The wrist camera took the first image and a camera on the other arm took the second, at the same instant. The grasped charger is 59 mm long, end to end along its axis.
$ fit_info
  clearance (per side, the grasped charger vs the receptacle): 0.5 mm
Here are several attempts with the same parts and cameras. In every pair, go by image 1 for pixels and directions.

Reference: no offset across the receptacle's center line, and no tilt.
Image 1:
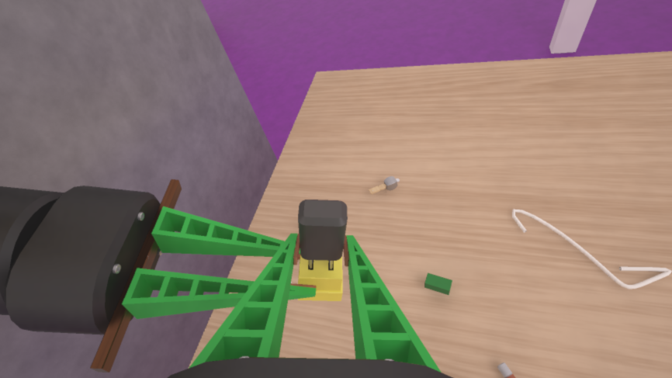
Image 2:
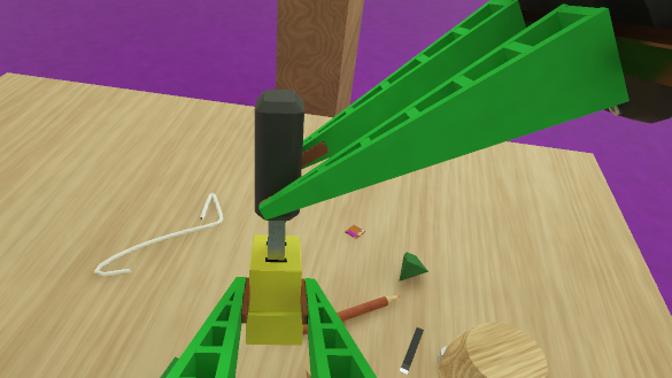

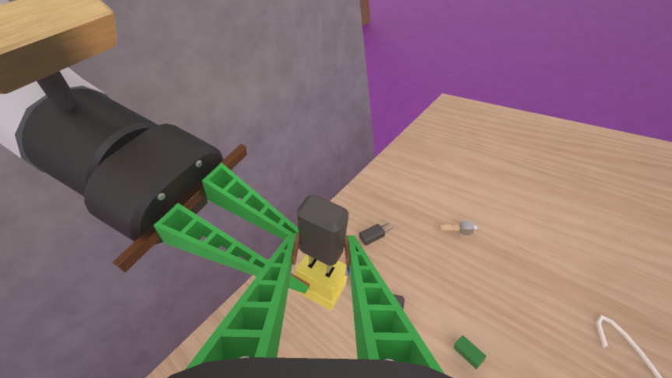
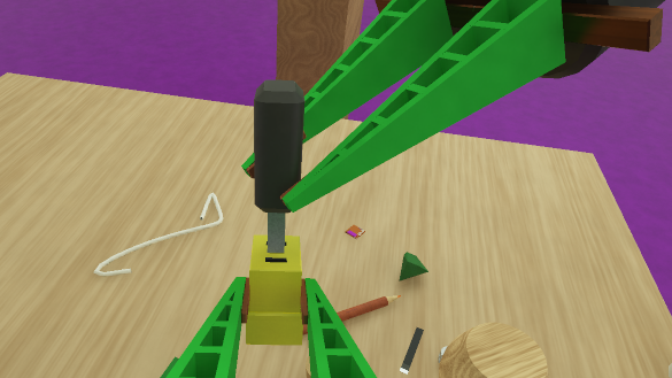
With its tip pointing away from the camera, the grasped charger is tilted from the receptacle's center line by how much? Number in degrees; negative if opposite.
0

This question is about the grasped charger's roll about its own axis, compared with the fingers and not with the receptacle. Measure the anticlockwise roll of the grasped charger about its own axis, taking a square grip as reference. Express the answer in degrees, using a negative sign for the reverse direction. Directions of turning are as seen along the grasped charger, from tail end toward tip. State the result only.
-28

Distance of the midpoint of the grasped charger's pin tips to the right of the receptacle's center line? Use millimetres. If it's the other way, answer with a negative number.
0
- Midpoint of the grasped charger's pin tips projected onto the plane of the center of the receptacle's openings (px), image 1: (320, 266)

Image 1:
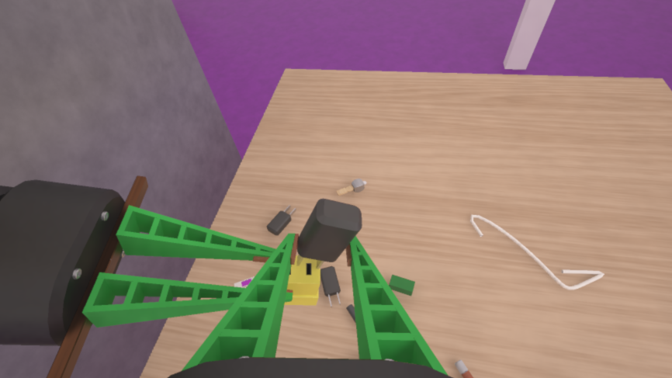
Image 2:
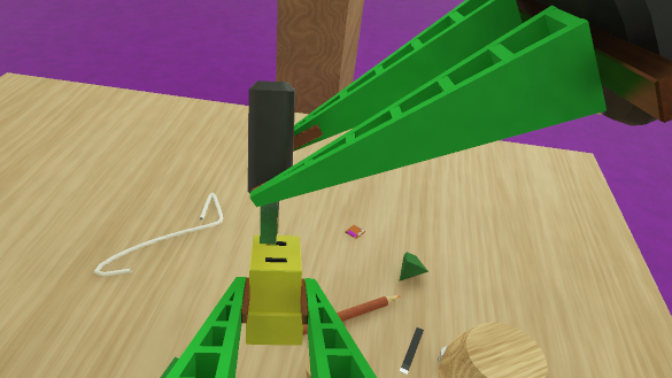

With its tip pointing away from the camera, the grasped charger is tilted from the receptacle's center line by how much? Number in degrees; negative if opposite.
-1

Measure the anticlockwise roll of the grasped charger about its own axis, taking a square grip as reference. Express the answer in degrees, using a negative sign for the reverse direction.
0

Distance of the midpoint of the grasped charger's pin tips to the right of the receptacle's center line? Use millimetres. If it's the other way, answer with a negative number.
5
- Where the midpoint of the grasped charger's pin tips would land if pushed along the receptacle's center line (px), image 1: (307, 264)

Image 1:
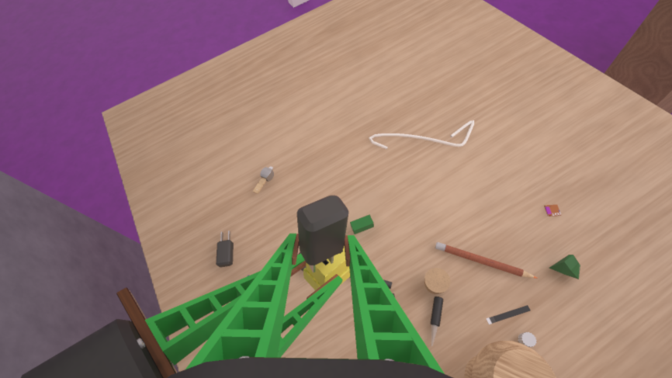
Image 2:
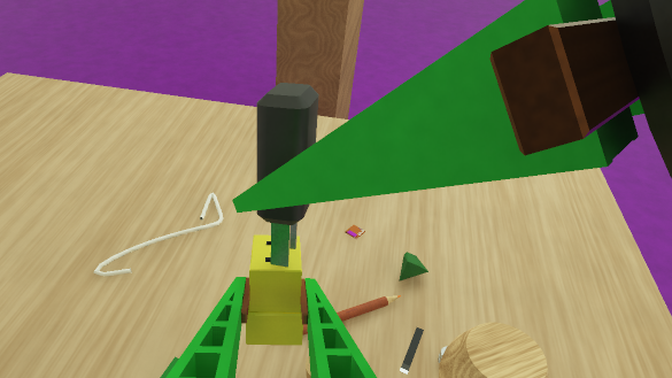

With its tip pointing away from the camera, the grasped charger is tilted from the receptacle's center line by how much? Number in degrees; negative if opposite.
0

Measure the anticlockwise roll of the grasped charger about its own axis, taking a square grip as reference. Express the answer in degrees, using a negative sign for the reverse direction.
30

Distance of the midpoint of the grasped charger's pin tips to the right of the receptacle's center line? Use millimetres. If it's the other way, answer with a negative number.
-6
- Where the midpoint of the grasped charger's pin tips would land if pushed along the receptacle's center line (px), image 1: (320, 267)

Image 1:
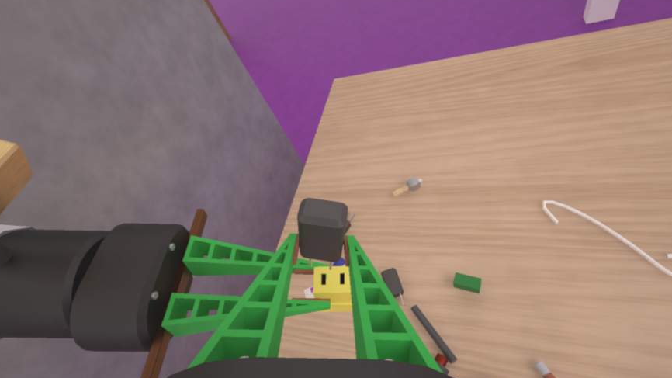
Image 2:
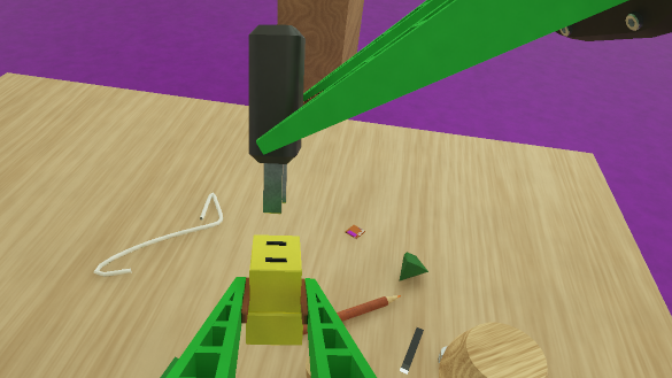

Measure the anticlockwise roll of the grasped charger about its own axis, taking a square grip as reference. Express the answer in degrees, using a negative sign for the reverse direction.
-7

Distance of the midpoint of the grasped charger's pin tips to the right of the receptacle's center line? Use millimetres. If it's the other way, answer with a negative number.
-5
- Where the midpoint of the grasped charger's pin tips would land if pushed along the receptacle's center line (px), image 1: (324, 278)
